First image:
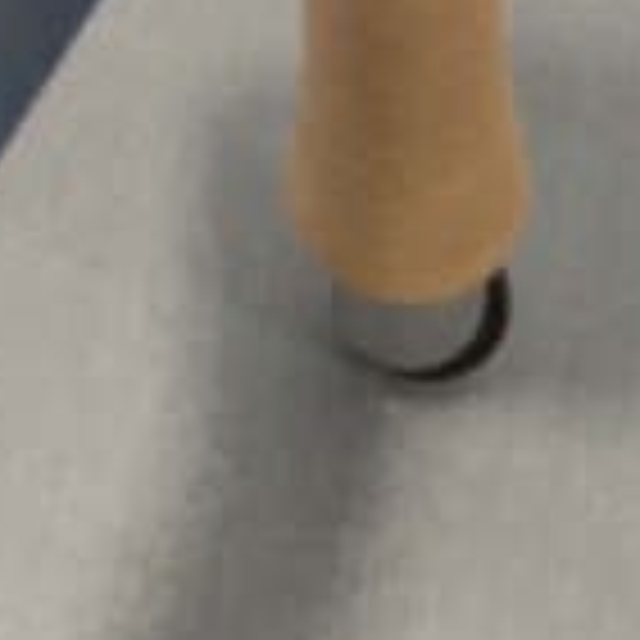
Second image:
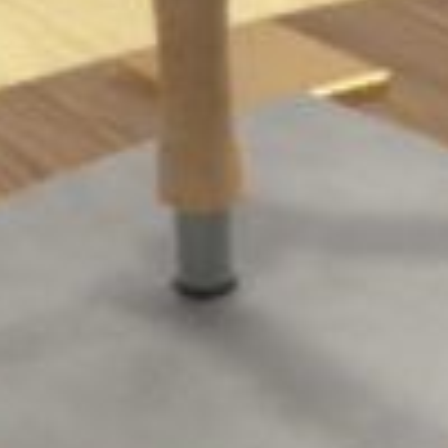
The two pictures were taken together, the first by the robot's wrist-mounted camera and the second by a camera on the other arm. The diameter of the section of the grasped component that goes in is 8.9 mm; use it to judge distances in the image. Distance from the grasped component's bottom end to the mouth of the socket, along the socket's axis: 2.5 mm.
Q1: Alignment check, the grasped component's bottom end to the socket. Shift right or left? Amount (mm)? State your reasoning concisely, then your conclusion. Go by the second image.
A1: Lower end at [205, 274], socket at [204, 283]
Gap along the axis ≈ 2.5 mm
Pushed straight in, it lands at [205, 288]
Its miss has a component of 1.2 px right
Scale that way ≈ 6.6 px/mm
Offset = 1.2 / 6.6 = 0.2 mm
Answer: 0.2 mm left
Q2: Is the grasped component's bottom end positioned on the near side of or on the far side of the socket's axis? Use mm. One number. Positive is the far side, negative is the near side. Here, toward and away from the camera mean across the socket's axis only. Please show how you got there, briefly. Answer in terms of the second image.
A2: The second image: lower end at [205, 274], socket at [204, 283]
The first image: lower end at [407, 294], socket at [424, 294]
Let g be the gap along the axis, d the offset away from the second image's camera, and s the offset to the right in the second image
s ≈ 0.2 mm
In the second image it looks 1.3 mm out along the axis: 0.87 g + 0.49 d = 1.3
In the first image it looks -1.0 mm across the axis (right is positive): 0.69 d + 0.73 s = -1.0
Solving: g = 2.4 mm, d = -1.7 mm
Answer: -1.7
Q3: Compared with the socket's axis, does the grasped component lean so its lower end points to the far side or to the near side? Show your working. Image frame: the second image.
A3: If it were straight, the grasped component would be seen about 61° from end-on
It's seen about 58° from end-on
Its tail end leans 61 - 58 = 3° to the near side, so its lower end points to the far side
Answer: far side
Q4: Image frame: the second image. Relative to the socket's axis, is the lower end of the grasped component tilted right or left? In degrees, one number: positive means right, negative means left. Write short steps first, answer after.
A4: Lower end at [205, 274]
30 mm back along its center line: [195, 94]
If it were straight, that would be at [198, 89]
The difference has a component of 3.3 px left
At about 7.2 px/mm, that's 3.3 / 7.2 = 0.5 mm
Its tail end leans asin(0.5 / 30) = 1° that way, so its lower end points right
Answer: 1
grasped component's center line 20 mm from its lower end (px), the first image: [405, 135]
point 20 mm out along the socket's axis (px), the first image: [442, 131]
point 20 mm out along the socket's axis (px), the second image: [200, 164]
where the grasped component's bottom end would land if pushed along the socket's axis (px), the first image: [405, 313]
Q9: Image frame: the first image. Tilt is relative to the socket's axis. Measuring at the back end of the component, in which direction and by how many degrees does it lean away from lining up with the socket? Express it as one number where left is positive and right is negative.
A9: +3°
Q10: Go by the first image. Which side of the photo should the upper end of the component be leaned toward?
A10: The right.
